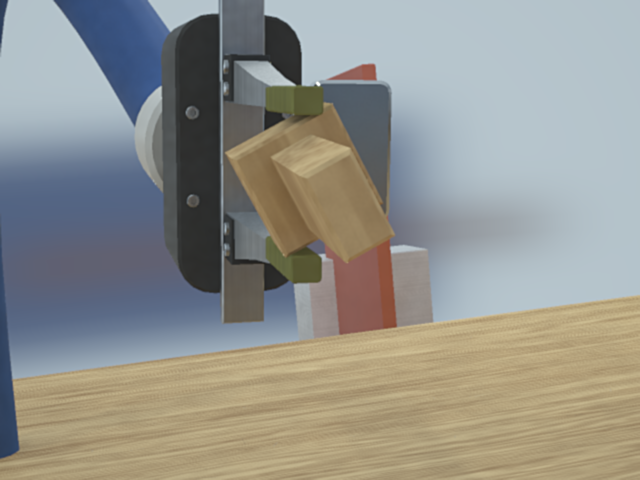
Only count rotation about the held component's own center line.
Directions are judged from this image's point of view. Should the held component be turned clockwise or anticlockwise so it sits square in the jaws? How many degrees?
Clockwise, 28°
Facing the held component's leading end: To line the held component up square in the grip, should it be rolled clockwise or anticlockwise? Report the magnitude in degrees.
Clockwise, 28°
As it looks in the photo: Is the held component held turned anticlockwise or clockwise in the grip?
Anticlockwise
